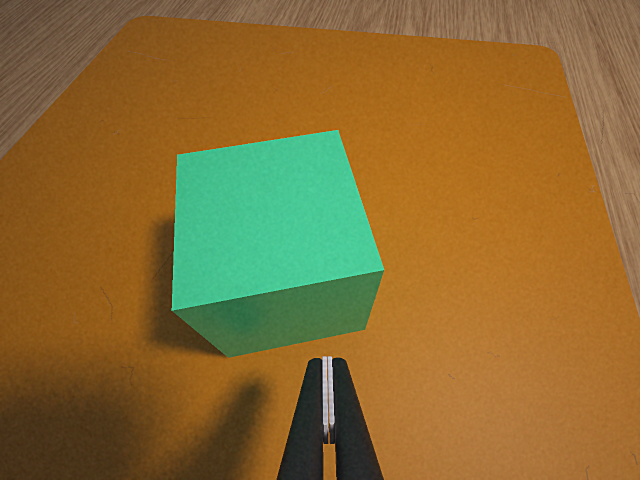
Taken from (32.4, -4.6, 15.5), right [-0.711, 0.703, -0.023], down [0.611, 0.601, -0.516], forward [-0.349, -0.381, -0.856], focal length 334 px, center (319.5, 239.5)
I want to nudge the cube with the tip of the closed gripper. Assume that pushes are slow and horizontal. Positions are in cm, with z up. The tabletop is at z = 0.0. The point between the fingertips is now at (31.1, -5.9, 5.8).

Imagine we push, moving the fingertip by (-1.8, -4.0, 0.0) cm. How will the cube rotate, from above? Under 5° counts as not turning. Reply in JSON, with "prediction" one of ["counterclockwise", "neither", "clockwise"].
{"prediction": "neither"}

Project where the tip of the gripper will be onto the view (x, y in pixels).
(281, 240)
